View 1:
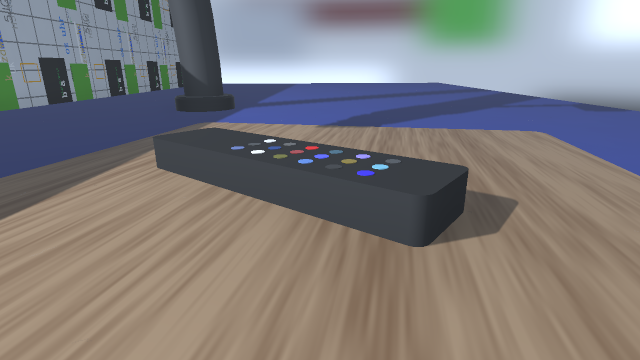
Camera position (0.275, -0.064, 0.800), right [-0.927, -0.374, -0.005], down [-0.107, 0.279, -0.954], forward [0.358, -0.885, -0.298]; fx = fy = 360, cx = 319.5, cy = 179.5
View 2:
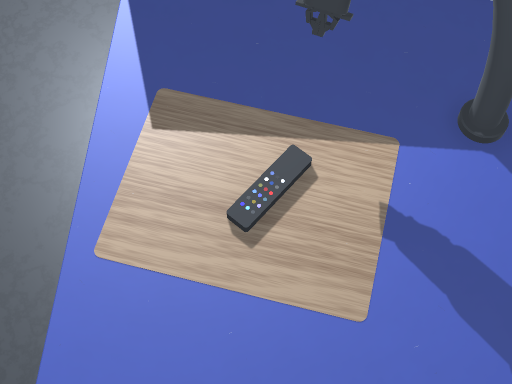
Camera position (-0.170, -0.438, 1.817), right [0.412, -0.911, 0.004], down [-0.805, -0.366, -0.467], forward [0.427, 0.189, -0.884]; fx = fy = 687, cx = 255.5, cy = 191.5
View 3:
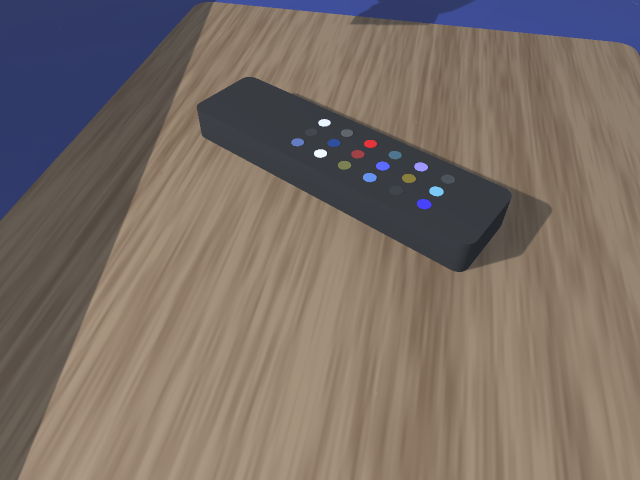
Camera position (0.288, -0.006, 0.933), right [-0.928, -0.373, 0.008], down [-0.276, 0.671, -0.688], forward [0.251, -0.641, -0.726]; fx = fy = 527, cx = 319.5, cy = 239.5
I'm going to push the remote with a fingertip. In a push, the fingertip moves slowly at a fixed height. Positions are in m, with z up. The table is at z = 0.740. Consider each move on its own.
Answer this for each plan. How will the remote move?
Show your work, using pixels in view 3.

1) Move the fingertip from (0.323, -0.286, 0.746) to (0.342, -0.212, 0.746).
Center of mass: (339, 160)
Path: (434, 127) to (367, 194)
Looking along the push, its line passes 0.026 m left of the center of mass.
Pushing on the left turns it clockwise.
Answer: It slides, and turns clockwise by about 35° (seen from above).

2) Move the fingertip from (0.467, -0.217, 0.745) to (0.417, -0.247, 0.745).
Center of mass: (339, 160)
Path: (172, 137) to (268, 128)
Looking along the push, its line passes 0.043 m left of the center of mass.
Pushing on the left turns it clockwise.
Answer: It slides, and turns clockwise by about 15° (seen from above).

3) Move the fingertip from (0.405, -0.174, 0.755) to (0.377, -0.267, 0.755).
Center of mass: (339, 160)
Path: (226, 196) to (342, 112)
Looking along the push, its line passes 0.023 m left of the center of mass.
Pushing on the left turns it clockwise.
Answer: It slides, and turns clockwise by about 40° (seen from above).

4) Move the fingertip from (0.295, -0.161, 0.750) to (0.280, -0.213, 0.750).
Center of mass: (339, 160)
Path: (432, 284) to (486, 218)
Looking along the push, its line passes 0.086 m right of the center of mass.
Pushing on the right turns it counterclockwise.
Answer: It slides, and turns counterclockwise by about 25° (seen from above).

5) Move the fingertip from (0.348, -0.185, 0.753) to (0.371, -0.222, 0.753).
Center of mass: (339, 160)
Path: (338, 213) to (323, 159)
Looking along the push, its line passes 0.010 m left of the center of mass.
The fingertip meets that side 48° from head-on, so it slides along it, and the force ends up near the center of mass.
Answer: It slides along with almost no turn.

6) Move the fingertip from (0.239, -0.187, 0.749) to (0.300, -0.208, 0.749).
Center of mass: (339, 160)
Path: (569, 282) to (444, 216)
The line of the push goes through the center of mass.
That leaves almost no lever to turn it.
Answer: It slides along with almost no turn.
